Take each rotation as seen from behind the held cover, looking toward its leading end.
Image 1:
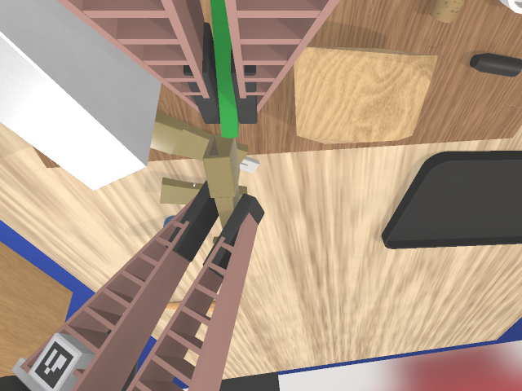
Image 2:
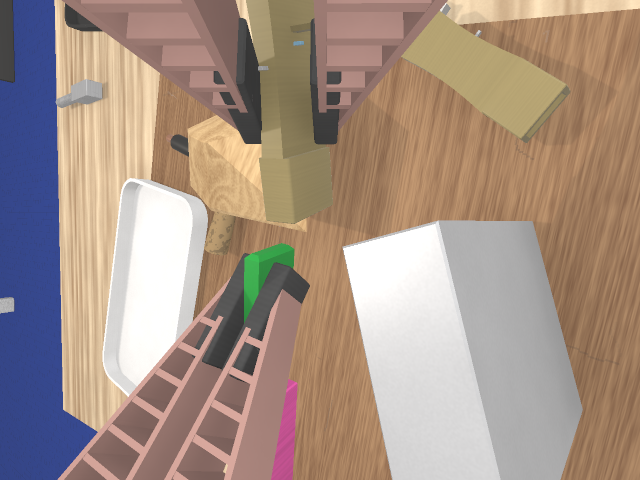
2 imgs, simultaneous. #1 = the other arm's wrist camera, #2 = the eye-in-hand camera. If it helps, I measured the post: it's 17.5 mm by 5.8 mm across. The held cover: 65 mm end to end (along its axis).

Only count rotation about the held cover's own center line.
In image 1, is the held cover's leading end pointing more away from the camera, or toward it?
toward
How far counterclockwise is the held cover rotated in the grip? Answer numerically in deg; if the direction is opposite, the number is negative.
-31
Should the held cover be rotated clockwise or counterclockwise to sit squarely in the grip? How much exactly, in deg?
31° counterclockwise
